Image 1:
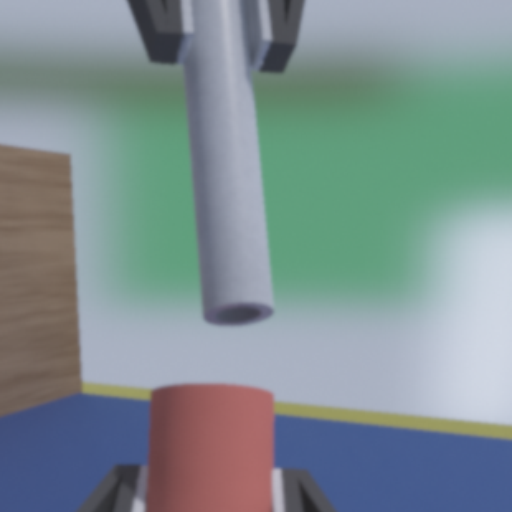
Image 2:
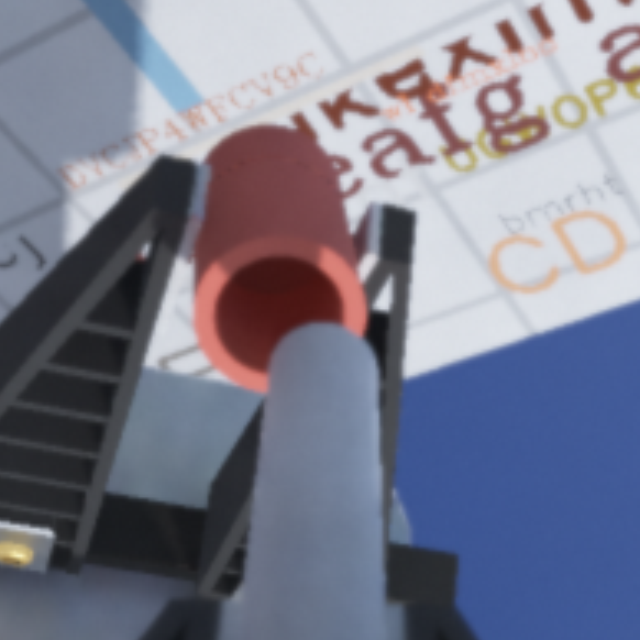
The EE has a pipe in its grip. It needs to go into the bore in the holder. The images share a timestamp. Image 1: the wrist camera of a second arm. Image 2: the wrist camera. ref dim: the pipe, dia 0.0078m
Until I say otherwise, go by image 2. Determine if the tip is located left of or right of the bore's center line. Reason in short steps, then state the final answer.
Tip at (323, 373), bore at (279, 317)
Gap along the axis ≈ 9.0 mm
Pushed straight in, it lands at (315, 316)
Its miss has a component of 35.2 px right
Scale that way ≈ 13.07 px/mm
Offset = 35.2 / 13.07 = 2.7 mm
=> Right

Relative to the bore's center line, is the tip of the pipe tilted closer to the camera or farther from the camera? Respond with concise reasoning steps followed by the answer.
If it were straight, the pipe would be seen about 29° from end-on
It's seen about 24° from end-on
Its tail end leans 29 - 24 = 5° closer to the camera, so its tip points farther from the camera
=> Farther

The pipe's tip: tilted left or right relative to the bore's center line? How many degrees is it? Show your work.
Tip at (323, 373)
30 mm back along its center line: (313, 599)
If it were straight, that would be at (359, 633)
The difference has a component of 42.1 px left
At about 18.06 px/mm, that's 42.1 / 18.06 = 2.3 mm
Its tail end leans asin(2.3 / 30) = 4° that way, so its tip points right
=> Right, 4°

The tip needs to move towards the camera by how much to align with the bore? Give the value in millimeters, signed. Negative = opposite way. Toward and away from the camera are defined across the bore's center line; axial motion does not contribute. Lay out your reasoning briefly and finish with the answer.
Image 2: tip at (323, 373), bore at (279, 317)
Image 1: tip at (238, 314), bore at (212, 394)
Let g be the gap along the axis, d the offset away from image 2's camera, and s the offset to the right in image 2
s ≈ 2.7 mm
In image 2 it looks 4.3 mm out along the axis: 0.45 g + 0.89 d - 0.02 s = 4.3
In image 1 it looks 8.8 mm out along the axis: 0.98 g + 0.17 d - 0.06 s = 8.8
Solving: g = 9.1 mm, d = 0.3 mm
=> 0.3
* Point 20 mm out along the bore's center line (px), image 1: (216, 215)
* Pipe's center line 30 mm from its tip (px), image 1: (216, 67)
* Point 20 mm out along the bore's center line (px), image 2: (293, 455)
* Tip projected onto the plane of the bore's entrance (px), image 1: (236, 396)

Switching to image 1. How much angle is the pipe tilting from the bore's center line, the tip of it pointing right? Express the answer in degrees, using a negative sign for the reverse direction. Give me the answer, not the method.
6

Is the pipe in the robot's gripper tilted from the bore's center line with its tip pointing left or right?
Right
